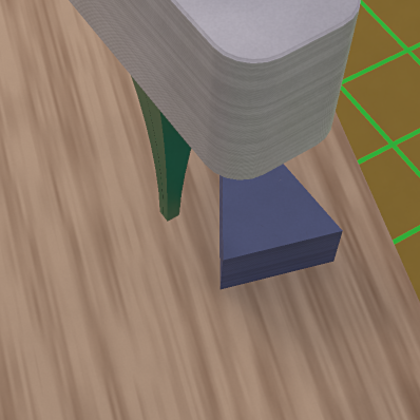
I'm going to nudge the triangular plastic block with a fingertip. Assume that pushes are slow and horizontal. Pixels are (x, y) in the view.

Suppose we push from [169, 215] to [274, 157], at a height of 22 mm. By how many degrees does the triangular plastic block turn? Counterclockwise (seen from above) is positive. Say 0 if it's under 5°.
-37

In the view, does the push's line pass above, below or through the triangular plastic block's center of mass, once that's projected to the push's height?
Above it

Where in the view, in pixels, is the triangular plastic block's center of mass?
[259, 207]

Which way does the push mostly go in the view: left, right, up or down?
right
